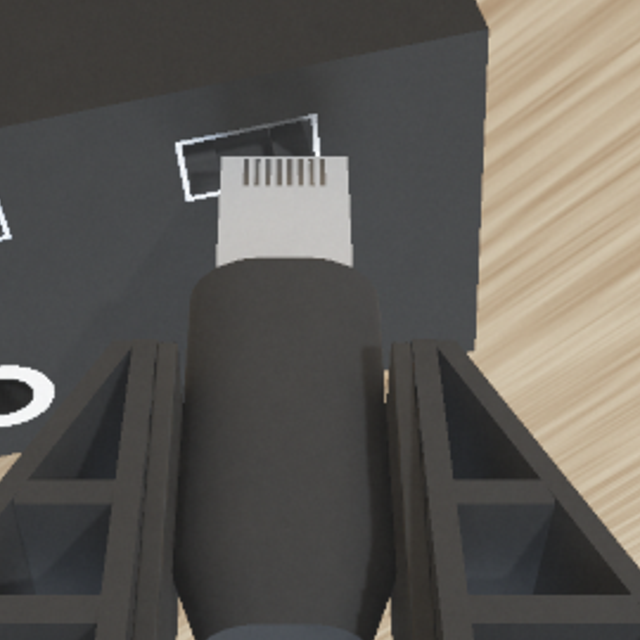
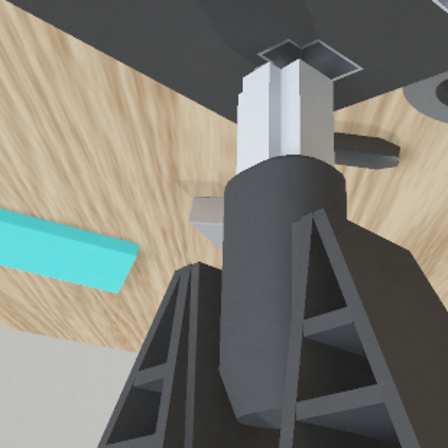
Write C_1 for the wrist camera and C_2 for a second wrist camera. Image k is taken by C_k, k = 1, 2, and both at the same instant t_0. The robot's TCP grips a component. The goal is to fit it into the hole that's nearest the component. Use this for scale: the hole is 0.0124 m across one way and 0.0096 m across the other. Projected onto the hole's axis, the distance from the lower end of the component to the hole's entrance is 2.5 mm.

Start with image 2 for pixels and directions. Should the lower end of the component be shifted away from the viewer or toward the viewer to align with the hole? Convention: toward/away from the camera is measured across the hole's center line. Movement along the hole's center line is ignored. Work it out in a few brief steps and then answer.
Image 2: tip at [284, 86], hole at [307, 68]
Image 1: tip at [284, 180], hole at [250, 158]
Let g be the gap along the axis, d the offset away from image 2's camera, and s the offset to the right in image 2
s ≈ -2.6 mm
In image 2 it looks 2.9 mm out along the axis: 0.87 g + 0.49 d + 0.01 s = 2.9
In image 1 it looks 2.6 mm across the axis (right is positive): 0.85 d - 0.52 s = 2.6
Solving: g = 2.5 mm, d = 1.5 mm
Answer: Toward
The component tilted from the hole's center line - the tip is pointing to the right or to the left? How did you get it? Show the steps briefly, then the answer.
Tip at [284, 86]
30 mm back along its center line: [284, 290]
If it were straight, that would be at [243, 294]
The difference has a component of 39.3 px to the right
At about 7.87 px/mm, that's 39.3 / 7.87 = 5.0 mm
Its rear end leans asin(5.0 / 30) = 10° that way, so its tip points to the left
Answer: Left
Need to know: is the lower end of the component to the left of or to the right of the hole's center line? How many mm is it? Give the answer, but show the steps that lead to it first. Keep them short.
Tip at [284, 86], hole at [307, 68]
Gap along the axis ≈ 2.5 mm
Pushed straight in, it lands at [288, 69]
Its miss has a component of 19.0 px to the left
Scale that way ≈ 7.31 px/mm
Offset = 19.0 / 7.31 = 2.6 mm
Answer: Left, 2.6 mm
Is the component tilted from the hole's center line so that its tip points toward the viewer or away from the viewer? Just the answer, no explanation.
Away
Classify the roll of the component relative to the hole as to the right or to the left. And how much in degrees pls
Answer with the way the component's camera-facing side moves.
Right, 5 degrees
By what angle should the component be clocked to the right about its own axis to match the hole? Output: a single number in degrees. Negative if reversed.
-5
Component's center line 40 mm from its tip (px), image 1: [284, 572]
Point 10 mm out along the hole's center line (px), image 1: [271, 238]
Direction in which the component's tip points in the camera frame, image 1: [0.00, -0.68, 0.73]
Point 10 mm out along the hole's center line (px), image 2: [294, 135]
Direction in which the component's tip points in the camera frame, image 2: [0.00, -0.94, 0.33]
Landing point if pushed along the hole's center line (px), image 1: [279, 161]
